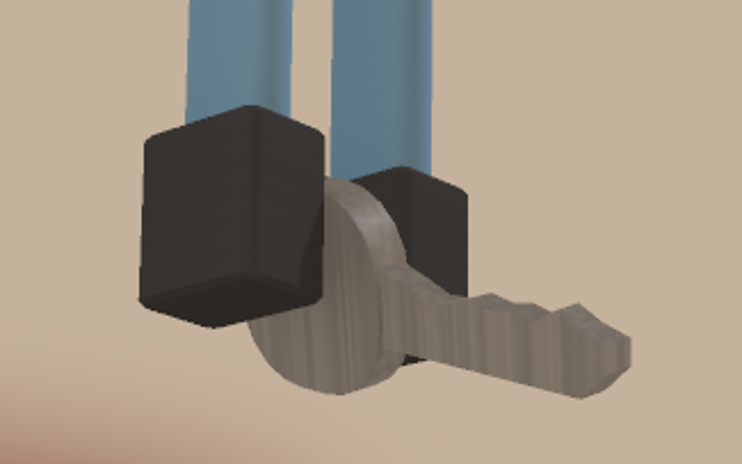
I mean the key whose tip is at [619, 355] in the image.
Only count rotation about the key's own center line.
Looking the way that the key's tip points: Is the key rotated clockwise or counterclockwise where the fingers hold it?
clockwise
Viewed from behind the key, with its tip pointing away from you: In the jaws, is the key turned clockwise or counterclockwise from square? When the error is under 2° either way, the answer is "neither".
clockwise
